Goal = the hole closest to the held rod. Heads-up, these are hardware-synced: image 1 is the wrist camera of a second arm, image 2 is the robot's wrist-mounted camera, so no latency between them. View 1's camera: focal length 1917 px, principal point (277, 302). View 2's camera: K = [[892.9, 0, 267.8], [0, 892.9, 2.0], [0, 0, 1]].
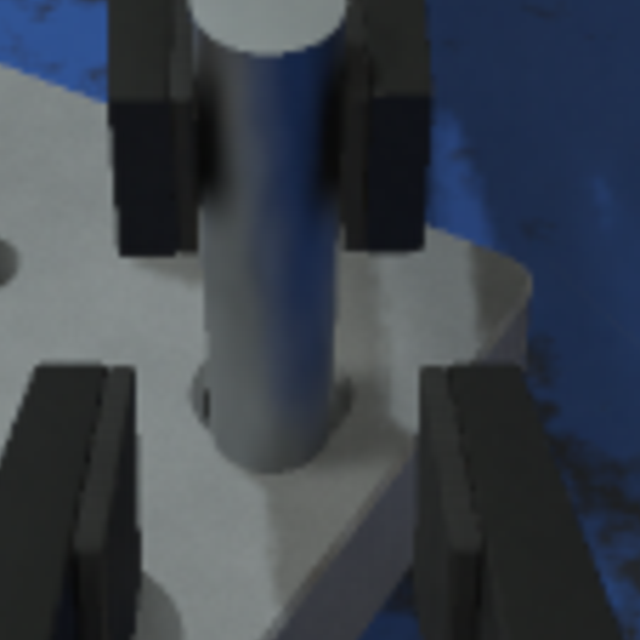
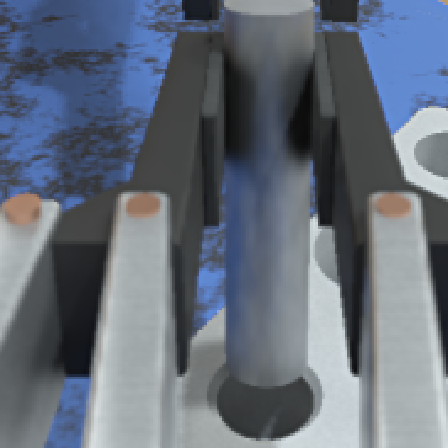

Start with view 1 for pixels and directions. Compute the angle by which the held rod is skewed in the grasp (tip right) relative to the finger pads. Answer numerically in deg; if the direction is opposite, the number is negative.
0

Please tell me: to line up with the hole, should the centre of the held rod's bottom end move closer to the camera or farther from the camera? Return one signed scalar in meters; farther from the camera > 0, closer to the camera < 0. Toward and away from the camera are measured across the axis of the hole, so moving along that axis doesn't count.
0.0072

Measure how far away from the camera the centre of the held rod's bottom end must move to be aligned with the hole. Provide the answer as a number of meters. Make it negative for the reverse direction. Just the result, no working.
0.0072

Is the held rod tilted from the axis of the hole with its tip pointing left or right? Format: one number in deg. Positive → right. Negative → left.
0

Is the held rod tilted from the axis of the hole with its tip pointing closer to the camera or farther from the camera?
farther

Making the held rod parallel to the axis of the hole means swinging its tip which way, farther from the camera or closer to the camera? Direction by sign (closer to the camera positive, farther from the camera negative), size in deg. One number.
8
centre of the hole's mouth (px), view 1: (271, 392)
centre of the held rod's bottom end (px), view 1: (270, 423)
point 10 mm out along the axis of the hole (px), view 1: (271, 338)
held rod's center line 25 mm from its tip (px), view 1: (270, 302)
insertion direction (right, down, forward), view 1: [0.00, 0.74, 0.67]
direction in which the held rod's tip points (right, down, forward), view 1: [0.00, 0.64, 0.77]
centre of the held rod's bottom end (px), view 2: (266, 360)
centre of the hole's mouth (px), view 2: (265, 393)
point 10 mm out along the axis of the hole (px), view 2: (265, 353)
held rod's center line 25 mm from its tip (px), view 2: (267, 247)
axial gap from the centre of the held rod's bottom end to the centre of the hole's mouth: 0.0013 m
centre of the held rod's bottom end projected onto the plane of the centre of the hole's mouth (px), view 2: (266, 365)
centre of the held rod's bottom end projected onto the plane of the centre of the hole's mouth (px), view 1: (270, 430)
